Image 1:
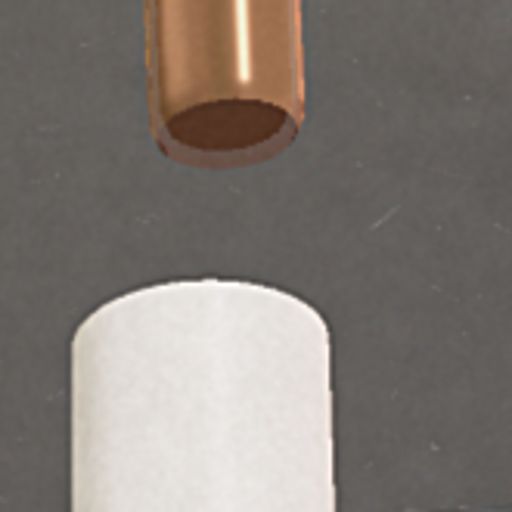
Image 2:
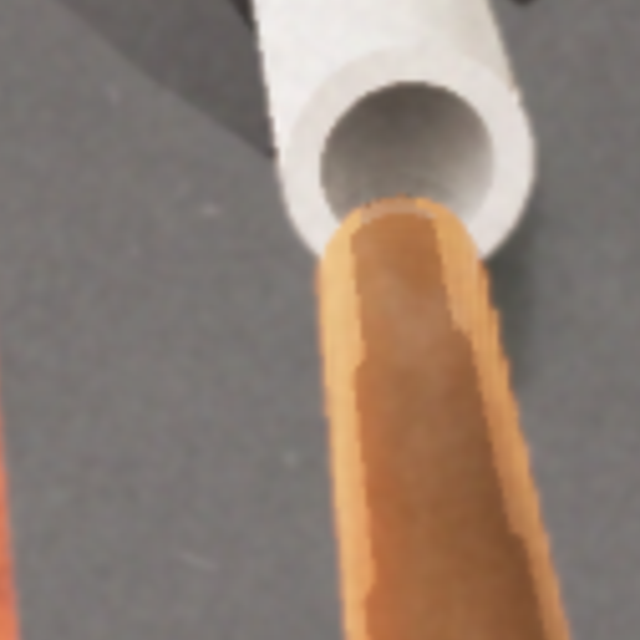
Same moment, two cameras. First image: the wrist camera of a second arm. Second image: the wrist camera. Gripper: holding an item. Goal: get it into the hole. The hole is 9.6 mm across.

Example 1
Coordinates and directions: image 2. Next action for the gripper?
Swing the item's back end 6 degrees away from the viewer, pivoting on its leading end. Shift the item 0.0017 m to the right. Then slide it straight in.
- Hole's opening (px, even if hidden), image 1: [199, 348]
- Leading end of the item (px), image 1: [227, 135]
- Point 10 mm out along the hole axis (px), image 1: [196, 178]
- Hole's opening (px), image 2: [407, 167]
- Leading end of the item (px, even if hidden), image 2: [399, 272]
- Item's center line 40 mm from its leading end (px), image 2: [445, 568]
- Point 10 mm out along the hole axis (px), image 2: [424, 238]
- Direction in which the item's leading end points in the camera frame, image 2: [0.02, -0.51, 0.86]
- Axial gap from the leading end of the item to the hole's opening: 0.0124 m
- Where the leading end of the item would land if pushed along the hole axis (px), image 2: [379, 183]
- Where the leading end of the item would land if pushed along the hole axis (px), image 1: [231, 345]
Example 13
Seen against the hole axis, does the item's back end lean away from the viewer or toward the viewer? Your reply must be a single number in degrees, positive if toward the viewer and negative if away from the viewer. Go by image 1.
6
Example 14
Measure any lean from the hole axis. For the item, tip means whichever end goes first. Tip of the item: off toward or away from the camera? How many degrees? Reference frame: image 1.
Away, 6°
